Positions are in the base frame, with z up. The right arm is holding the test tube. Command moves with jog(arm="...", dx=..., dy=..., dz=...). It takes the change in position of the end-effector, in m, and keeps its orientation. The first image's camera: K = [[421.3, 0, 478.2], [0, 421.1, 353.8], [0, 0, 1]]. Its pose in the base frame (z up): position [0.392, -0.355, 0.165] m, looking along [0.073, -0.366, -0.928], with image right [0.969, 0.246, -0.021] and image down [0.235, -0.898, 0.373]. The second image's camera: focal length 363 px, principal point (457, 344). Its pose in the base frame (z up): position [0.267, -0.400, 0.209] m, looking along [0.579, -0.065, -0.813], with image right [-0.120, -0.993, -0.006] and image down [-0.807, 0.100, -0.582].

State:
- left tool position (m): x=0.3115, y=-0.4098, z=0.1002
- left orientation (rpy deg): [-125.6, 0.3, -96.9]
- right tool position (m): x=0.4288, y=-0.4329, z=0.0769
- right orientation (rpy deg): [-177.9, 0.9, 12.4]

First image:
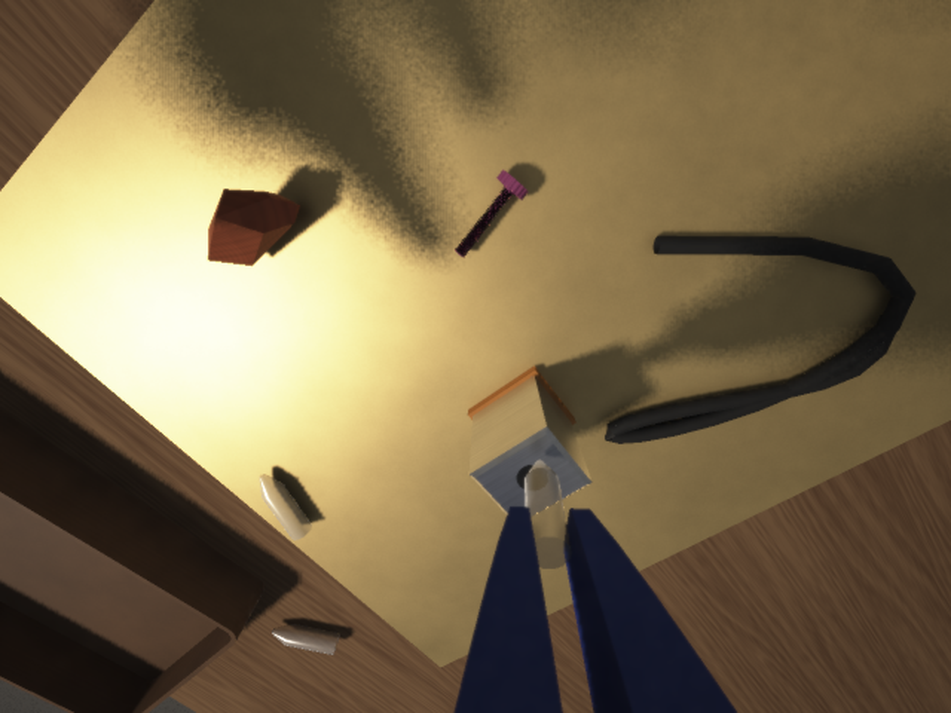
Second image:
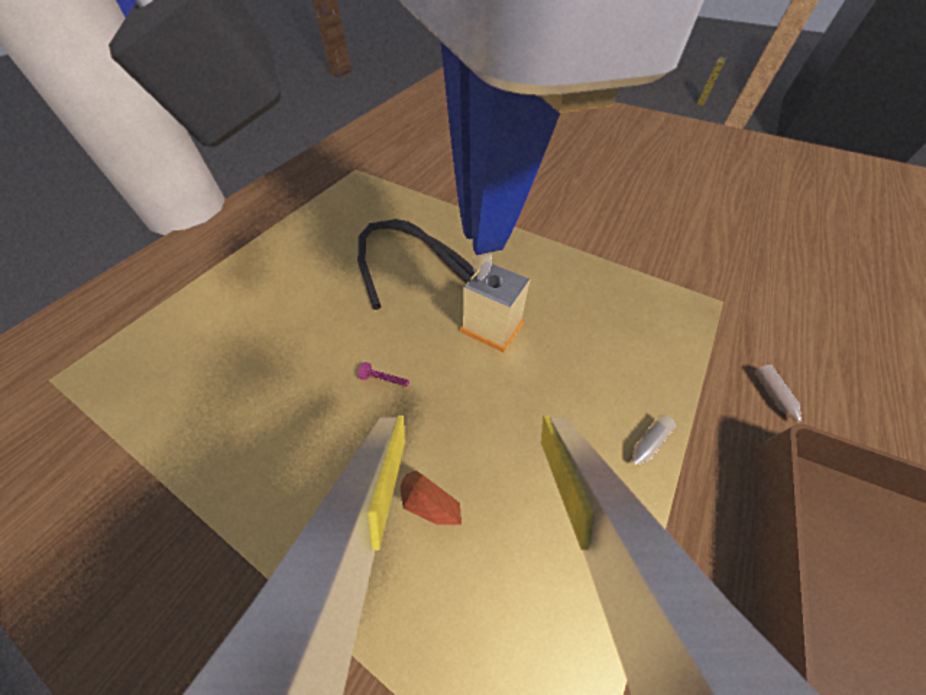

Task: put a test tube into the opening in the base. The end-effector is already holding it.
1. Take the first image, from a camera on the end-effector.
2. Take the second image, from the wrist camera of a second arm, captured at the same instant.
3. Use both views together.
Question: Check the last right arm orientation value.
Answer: [-177.9, 0.9, 12.4]
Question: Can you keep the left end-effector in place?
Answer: jog(arm="left", dx=0.0000, dy=0.0000, dz=0.0000)
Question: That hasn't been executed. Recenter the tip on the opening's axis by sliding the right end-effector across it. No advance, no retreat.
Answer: jog(arm="right", dx=0.0009, dy=-0.0095, dz=0.0000)
